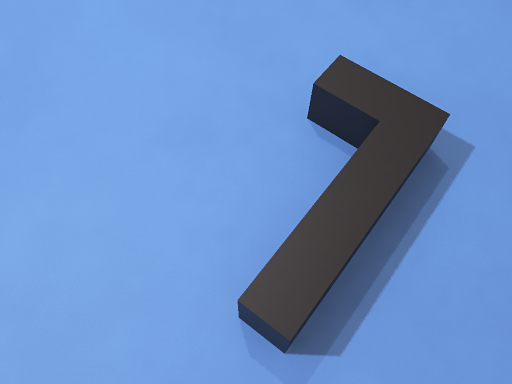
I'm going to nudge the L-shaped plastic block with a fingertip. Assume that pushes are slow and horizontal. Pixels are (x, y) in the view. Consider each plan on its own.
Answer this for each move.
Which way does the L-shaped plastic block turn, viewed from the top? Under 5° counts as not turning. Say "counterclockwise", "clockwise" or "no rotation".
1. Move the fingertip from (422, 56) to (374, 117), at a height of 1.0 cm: no rotation
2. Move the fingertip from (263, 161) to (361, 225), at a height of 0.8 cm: counterclockwise
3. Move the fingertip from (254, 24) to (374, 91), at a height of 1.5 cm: clockwise
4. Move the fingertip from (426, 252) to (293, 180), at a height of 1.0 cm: clockwise
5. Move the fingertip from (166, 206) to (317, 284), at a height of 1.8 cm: counterclockwise
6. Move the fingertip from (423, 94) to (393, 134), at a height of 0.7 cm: no rotation
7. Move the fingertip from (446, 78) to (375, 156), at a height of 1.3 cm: no rotation
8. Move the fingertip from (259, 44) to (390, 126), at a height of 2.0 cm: clockwise
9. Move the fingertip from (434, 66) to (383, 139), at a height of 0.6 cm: no rotation
